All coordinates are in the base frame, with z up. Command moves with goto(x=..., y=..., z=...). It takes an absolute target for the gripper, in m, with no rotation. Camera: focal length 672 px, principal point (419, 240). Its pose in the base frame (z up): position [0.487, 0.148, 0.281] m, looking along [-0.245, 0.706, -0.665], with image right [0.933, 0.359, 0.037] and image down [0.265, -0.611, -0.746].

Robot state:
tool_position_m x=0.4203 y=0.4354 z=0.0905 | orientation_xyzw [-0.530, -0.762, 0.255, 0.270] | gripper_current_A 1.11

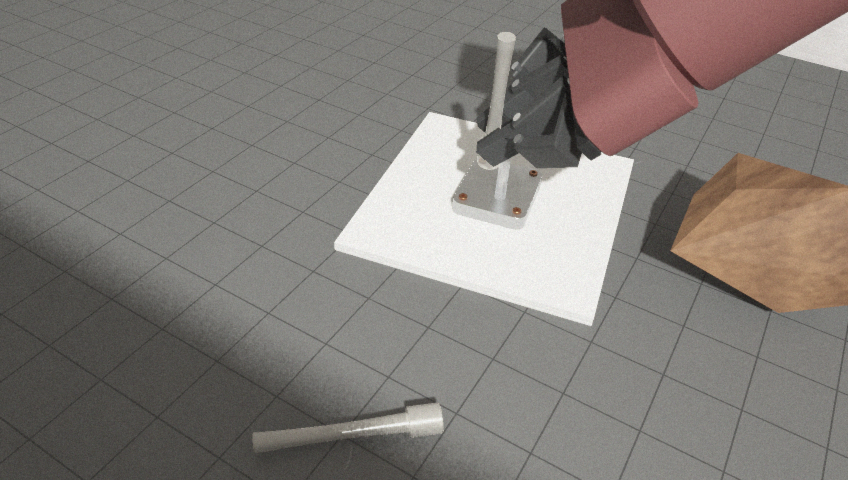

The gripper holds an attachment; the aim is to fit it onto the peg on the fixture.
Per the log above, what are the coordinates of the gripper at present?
x=0.4203 y=0.4354 z=0.0905
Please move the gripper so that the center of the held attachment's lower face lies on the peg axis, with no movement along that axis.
goto(x=0.4273, y=0.4438, z=0.0905)
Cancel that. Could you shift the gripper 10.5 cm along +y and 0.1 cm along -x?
goto(x=0.4193, y=0.5404, z=0.0905)
